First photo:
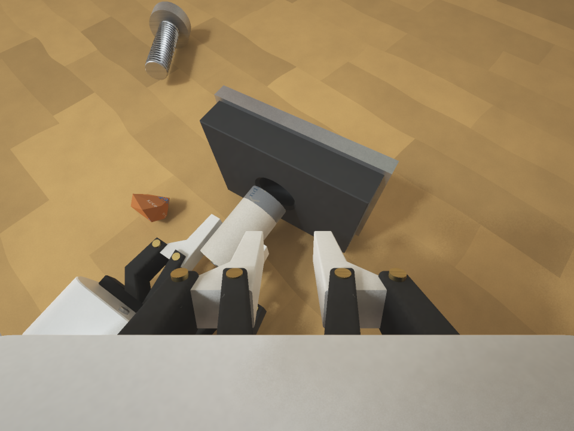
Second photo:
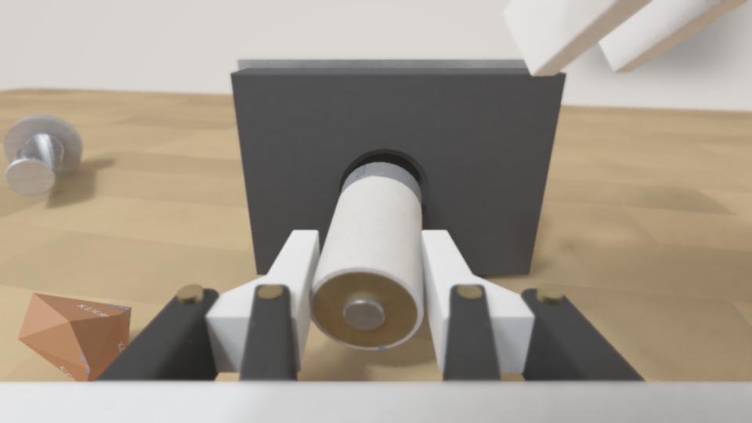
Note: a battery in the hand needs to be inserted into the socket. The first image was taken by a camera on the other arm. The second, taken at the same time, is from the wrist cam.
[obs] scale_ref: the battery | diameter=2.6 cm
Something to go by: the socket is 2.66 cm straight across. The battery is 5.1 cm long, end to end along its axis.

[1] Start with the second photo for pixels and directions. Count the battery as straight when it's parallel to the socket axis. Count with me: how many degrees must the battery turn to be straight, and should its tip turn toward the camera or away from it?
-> 8 degrees, away from the camera.

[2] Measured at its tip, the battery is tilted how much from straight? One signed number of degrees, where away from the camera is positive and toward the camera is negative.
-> -8°

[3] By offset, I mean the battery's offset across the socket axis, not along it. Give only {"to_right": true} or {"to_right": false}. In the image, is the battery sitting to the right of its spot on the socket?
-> {"to_right": false}

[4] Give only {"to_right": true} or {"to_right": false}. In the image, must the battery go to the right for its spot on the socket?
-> {"to_right": true}

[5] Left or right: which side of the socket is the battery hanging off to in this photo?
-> left

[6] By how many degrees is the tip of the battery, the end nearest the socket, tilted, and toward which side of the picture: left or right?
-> 6° to the right
